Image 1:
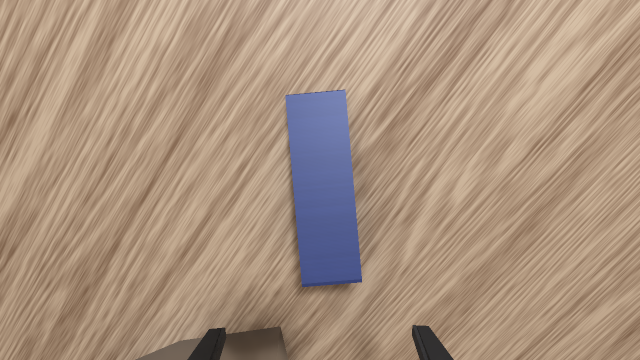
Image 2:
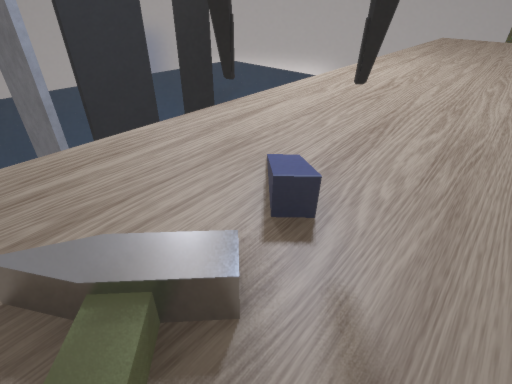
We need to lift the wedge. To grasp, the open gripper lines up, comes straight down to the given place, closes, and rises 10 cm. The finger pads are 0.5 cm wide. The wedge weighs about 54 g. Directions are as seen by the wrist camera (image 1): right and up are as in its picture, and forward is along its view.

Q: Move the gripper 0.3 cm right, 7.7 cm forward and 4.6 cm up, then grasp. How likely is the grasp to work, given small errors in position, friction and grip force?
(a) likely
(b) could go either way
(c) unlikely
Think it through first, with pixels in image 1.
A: Open fingertips: [262, 201] and [387, 200]
Their height above the table: 0.3 cm
Way in: clear.
The fingers overlap it by 2.1 cm from their tips.
Width at the pads: 3.2 cm
Once gripped, the pads press on it about 5° from head-on.
Weight: about 54 g
Center of mass: [325, 207], 0.1 cm horizontally from the middle of where it's gripped
The pads can hold that.
Answer: a
